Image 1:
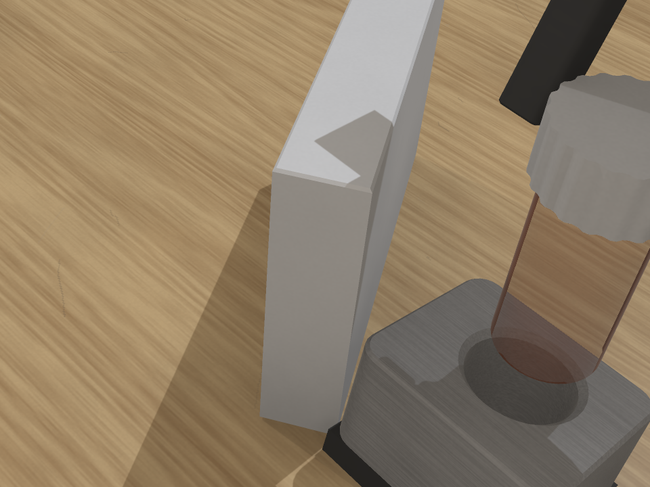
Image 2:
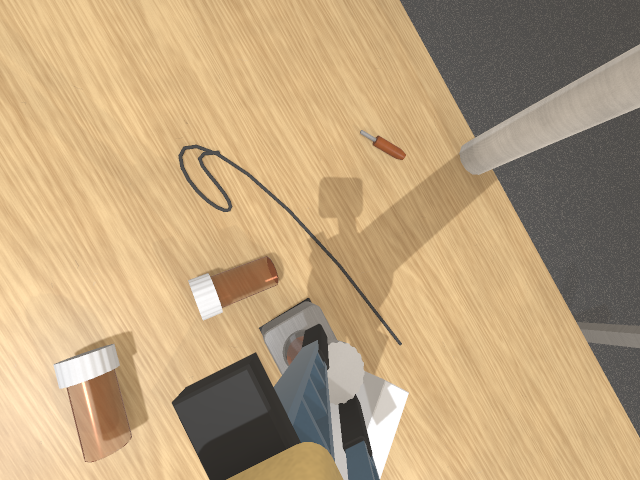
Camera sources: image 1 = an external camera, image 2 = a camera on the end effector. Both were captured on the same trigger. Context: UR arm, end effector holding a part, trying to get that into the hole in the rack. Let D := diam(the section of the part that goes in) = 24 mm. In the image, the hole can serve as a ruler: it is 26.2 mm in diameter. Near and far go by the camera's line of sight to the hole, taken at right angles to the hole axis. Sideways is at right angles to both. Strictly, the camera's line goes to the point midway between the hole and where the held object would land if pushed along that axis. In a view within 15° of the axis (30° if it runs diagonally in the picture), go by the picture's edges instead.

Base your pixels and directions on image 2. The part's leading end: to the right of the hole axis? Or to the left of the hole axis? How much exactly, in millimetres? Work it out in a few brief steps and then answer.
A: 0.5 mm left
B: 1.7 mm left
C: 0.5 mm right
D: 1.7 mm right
Leading end at x=303, y=354, hole at x=303, y=350
Gap along the axis ≈ 10.0 mm
Pushed straight in, it lands at x=301, y=350
Its miss has a component of 2.3 px left
Scale that way ≈ 1.38 px/mm
Offset = 2.3 / 1.38 = 1.7 mm
Answer: B

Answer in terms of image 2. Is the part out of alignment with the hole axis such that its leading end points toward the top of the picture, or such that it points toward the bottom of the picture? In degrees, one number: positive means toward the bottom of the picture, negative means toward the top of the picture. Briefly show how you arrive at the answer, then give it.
Leading end at x=303, y=354
50 mm back along its center line: x=331, y=369
If it were straight, that would be at x=321, y=378
The difference has a component of 8.3 px toward the top of the picture
At about 1.97 px/mm, that's 8.3 / 1.97 = 4.2 mm
Its back end leans asin(4.2 / 50) = 5° that way, so its leading end points toward the bottom of the picture
Answer: 5

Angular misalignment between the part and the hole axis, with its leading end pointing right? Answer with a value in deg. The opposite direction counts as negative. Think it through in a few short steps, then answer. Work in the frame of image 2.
Leading end at x=303, y=354
50 mm back along its center line: x=331, y=369
If it were straight, that would be at x=321, y=378
The difference has a component of 11.0 px right
At about 1.84 px/mm, that's 11.0 / 1.84 = 6.0 mm
Its back end leans asin(6.0 / 50) = 7° that way, so its leading end points left
Answer: -7

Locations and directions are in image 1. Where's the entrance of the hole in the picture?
x=523, y=373

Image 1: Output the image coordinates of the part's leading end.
x=545, y=341

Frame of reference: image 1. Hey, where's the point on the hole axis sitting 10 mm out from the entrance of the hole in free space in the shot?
x=538, y=341

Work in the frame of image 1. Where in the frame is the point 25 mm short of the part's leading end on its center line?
x=578, y=260

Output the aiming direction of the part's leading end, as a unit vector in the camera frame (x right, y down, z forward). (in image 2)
[-0.35, 0.18, 0.92]

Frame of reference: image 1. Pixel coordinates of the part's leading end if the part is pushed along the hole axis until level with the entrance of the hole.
x=530, y=373

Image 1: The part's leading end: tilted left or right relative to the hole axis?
right

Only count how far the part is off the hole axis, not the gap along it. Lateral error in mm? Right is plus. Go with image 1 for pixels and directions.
1.4 mm

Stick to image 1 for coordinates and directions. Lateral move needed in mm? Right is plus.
-1.4 mm
